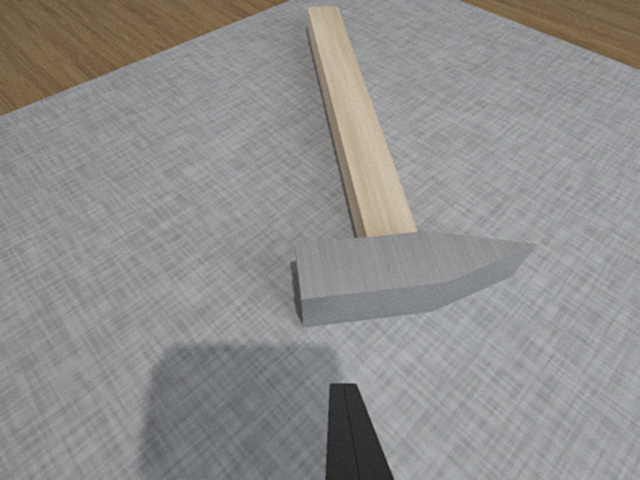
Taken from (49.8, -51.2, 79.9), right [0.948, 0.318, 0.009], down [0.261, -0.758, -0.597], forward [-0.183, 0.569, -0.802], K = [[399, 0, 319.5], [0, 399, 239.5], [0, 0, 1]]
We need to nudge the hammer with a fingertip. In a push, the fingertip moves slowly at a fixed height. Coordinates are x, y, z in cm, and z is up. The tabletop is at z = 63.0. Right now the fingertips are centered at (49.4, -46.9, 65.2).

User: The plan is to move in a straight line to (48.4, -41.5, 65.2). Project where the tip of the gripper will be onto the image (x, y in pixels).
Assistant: (357, 262)

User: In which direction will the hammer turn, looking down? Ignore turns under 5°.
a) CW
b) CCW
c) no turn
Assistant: a
